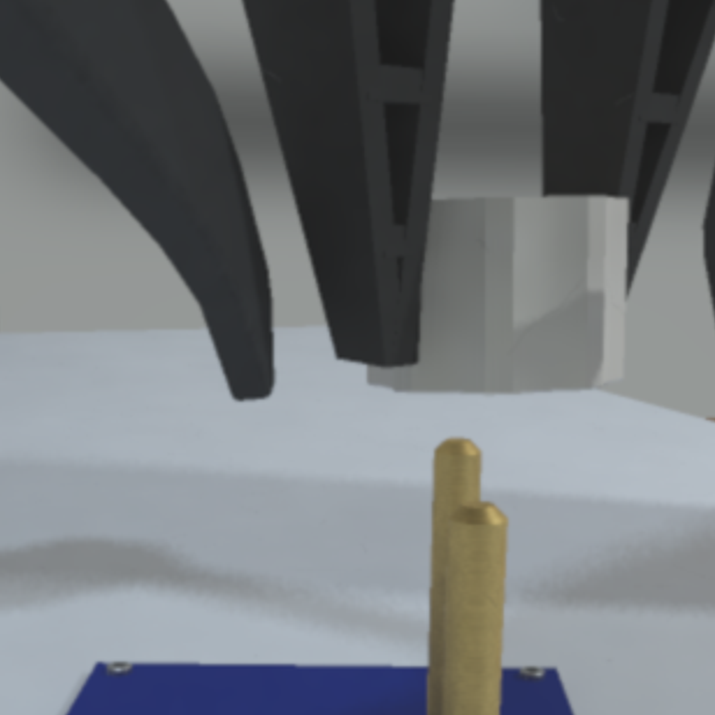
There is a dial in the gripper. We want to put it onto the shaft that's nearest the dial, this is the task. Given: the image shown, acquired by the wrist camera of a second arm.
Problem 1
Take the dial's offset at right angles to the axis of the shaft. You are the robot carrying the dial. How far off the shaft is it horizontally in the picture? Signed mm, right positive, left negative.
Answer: +1 mm
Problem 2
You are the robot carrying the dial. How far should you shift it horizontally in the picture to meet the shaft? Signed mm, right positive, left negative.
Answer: -1 mm
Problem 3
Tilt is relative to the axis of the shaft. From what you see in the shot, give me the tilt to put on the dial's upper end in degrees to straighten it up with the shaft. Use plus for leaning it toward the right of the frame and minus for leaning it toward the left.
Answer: 2°
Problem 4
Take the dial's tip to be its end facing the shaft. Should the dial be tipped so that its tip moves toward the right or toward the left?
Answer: Its tip should move toward the left.
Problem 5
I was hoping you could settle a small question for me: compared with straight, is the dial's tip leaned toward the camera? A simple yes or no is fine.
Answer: Yes
